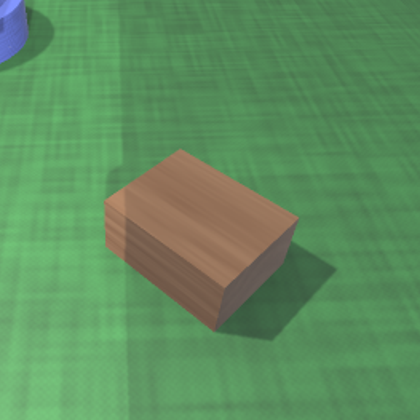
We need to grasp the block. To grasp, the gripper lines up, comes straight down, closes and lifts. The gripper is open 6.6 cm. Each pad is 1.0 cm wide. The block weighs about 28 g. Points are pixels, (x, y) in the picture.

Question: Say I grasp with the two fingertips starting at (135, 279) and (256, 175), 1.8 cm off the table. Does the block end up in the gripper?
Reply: Yes.
